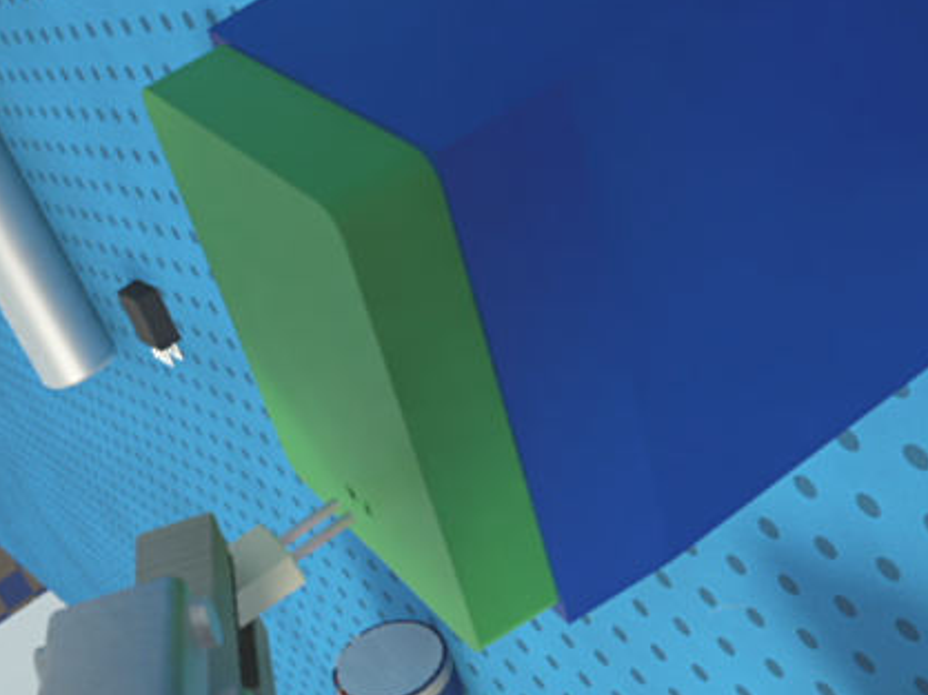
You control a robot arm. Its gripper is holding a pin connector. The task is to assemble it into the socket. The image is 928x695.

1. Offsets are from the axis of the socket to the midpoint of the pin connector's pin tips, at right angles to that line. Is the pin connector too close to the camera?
No.

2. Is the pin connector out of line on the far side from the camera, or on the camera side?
On the far side from the camera, 3.0 mm.
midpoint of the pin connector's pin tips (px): [345, 508]
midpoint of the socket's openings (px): [358, 500]
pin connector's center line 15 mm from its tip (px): [238, 583]
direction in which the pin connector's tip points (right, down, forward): [0.82, -0.57, 0.04]
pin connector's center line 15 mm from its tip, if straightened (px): [234, 575]
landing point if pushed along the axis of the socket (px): [353, 503]
